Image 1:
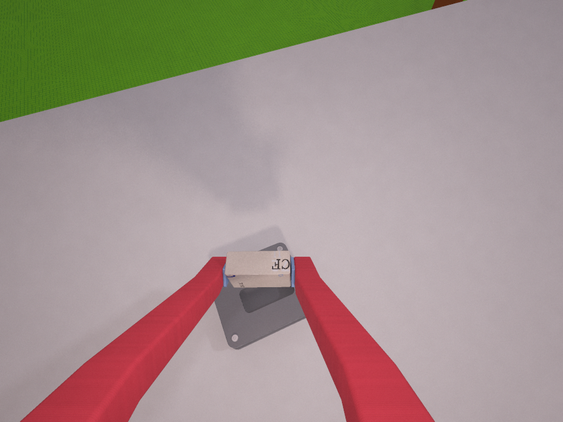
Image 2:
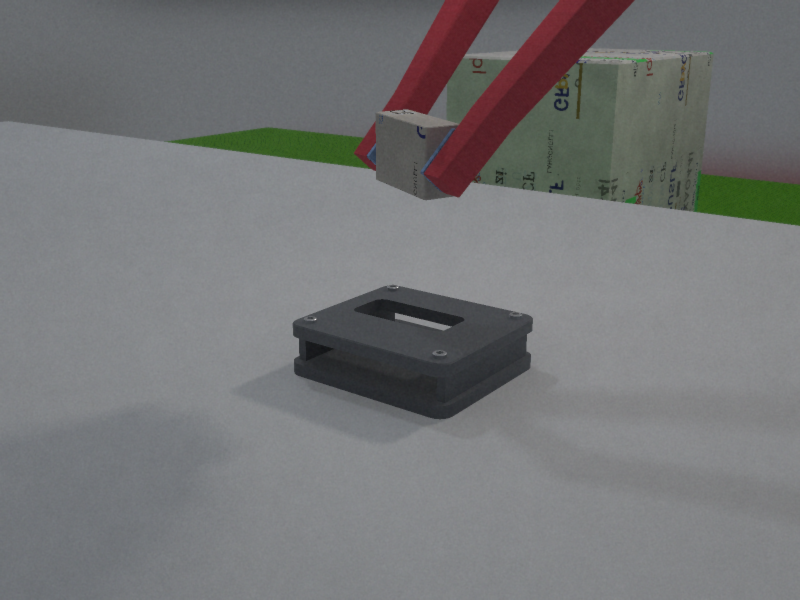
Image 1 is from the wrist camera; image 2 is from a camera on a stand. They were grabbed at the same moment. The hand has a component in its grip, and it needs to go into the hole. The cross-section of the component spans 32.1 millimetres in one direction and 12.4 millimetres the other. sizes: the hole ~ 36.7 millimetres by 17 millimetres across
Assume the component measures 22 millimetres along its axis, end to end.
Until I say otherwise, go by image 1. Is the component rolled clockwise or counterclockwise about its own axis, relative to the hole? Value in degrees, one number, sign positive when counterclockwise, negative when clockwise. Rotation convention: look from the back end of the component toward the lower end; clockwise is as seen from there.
-23.7

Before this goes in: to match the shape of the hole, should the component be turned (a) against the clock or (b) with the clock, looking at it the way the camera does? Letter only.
a

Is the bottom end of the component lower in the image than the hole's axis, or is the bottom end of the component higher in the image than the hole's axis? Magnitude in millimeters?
2 mm lower
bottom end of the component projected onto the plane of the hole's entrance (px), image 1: (265, 294)
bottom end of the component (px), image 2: (415, 187)
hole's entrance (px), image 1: (266, 291)
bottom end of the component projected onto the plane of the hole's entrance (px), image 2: (414, 314)
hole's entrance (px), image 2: (408, 314)
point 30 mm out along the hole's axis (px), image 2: (409, 226)
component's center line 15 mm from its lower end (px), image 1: (259, 267)

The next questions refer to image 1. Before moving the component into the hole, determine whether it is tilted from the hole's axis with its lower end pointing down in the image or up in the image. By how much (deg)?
1.3° down
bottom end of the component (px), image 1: (262, 276)
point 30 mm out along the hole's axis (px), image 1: (264, 279)
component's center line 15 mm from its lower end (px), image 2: (415, 140)

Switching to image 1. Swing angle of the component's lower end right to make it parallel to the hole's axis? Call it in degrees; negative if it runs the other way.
-2.6

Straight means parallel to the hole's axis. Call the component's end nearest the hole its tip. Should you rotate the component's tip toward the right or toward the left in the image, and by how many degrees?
Toward the left, 2.6°
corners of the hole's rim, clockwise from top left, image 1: (238, 291), (286, 270), (296, 292), (246, 314)
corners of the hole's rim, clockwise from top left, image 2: (349, 310), (380, 297), (468, 318), (439, 332)

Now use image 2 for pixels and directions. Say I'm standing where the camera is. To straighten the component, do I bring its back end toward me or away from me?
Away

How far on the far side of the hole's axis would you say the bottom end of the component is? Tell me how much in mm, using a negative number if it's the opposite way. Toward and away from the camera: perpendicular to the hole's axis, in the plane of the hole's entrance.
0
